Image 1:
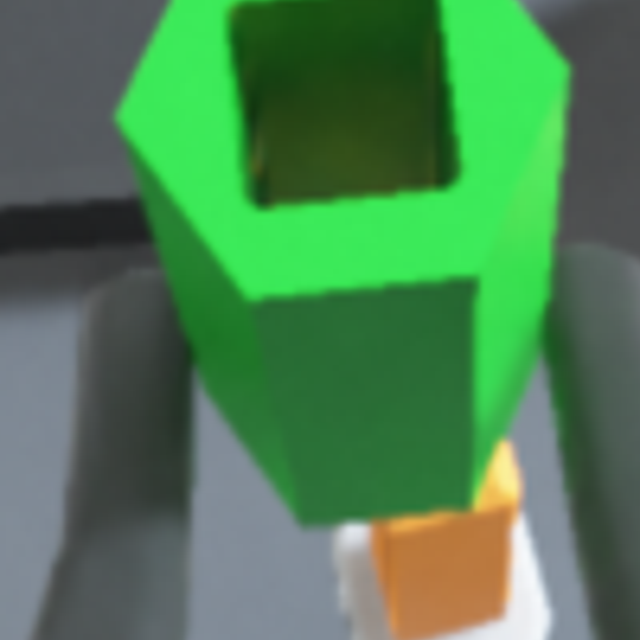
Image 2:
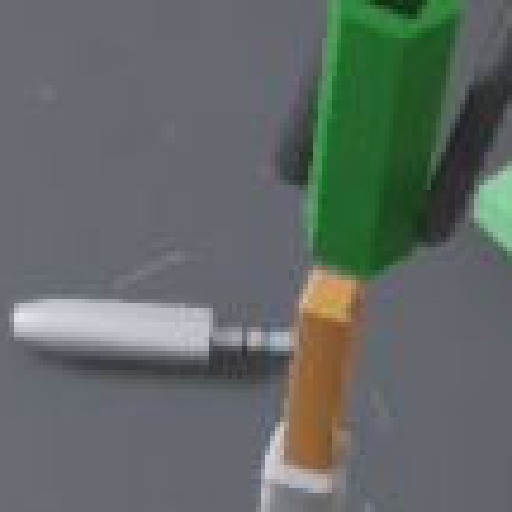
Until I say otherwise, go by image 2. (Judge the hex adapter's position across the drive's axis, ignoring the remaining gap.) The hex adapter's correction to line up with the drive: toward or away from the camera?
Away
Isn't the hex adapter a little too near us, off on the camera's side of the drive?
Yes
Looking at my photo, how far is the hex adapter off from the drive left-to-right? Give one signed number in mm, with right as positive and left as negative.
+2 mm
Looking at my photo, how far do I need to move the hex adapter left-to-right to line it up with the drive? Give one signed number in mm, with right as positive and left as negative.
-2 mm
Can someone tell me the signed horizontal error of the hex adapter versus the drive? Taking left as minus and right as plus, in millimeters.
+2 mm
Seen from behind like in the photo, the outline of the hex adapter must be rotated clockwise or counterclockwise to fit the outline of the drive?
counterclockwise
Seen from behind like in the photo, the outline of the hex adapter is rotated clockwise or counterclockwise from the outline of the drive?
clockwise
